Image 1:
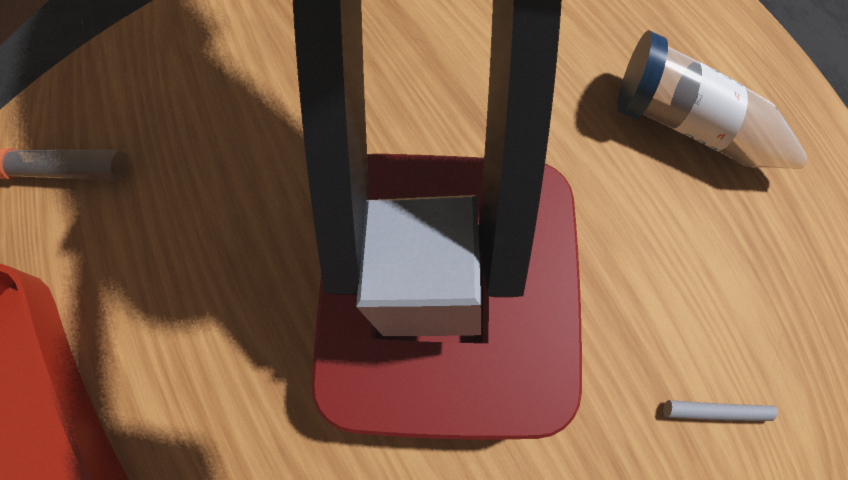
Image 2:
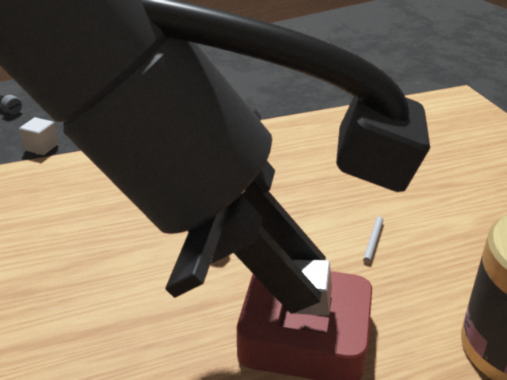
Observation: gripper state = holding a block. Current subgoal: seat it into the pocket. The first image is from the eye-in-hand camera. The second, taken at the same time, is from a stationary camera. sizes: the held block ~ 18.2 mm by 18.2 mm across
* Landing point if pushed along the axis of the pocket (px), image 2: (311, 312)
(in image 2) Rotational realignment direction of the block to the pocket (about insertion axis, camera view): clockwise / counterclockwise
clockwise
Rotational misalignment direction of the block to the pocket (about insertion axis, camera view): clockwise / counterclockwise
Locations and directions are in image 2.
counterclockwise
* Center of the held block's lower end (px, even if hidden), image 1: (432, 290)
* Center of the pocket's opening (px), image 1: (431, 284)
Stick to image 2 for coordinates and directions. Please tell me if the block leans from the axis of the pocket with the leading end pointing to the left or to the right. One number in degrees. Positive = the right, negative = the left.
+7.4
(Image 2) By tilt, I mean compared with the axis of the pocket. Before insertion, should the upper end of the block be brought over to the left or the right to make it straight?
right
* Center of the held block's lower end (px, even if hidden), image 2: (312, 300)
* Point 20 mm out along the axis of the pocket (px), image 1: (434, 257)
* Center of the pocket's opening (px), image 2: (305, 311)
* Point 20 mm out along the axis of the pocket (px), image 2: (307, 282)
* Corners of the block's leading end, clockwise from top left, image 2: (297, 286), (330, 287), (327, 315), (293, 313)
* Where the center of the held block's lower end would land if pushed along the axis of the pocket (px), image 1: (431, 298)
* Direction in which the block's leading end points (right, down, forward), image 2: [0.14, 0.74, 0.66]
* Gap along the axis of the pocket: 8 mm
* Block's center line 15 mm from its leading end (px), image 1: (422, 260)
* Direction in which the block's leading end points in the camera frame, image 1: [0.15, 0.42, 0.90]
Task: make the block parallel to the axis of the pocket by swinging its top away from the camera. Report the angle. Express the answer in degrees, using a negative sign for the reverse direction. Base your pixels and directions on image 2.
+7.3
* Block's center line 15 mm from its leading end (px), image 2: (309, 280)
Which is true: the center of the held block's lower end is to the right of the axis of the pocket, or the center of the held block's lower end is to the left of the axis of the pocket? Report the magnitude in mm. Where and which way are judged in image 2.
3 mm right
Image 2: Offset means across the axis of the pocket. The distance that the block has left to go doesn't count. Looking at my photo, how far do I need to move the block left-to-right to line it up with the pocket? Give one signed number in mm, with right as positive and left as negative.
-3 mm
